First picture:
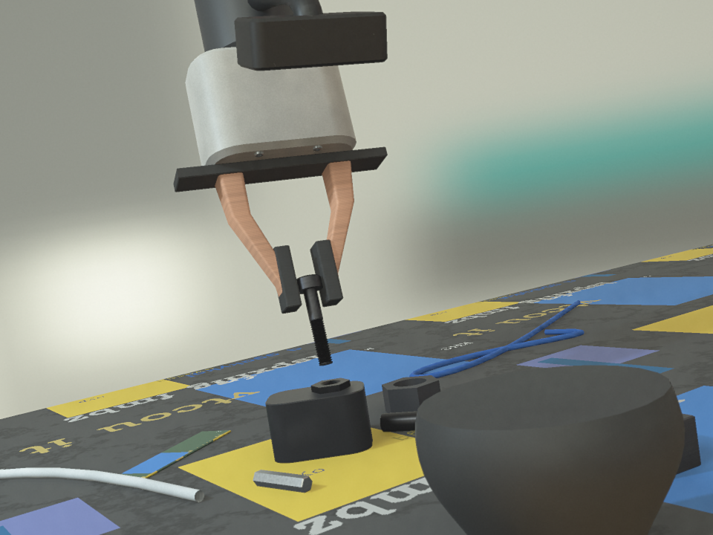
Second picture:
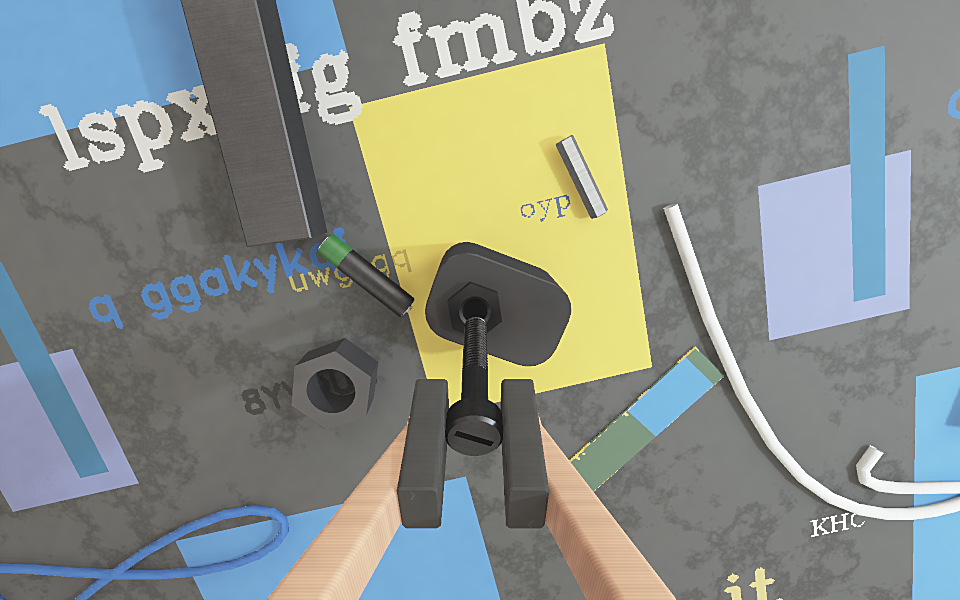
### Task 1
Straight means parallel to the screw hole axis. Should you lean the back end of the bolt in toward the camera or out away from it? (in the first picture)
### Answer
toward
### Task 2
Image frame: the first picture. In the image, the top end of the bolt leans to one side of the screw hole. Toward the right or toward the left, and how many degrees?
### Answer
Toward the left, 3°
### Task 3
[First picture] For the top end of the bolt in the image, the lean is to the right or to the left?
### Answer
left
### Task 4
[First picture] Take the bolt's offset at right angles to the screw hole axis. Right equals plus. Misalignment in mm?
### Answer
-0.6 mm
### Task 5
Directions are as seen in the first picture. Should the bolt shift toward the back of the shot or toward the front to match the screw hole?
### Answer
Toward the front
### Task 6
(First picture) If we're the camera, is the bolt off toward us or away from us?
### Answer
away from us
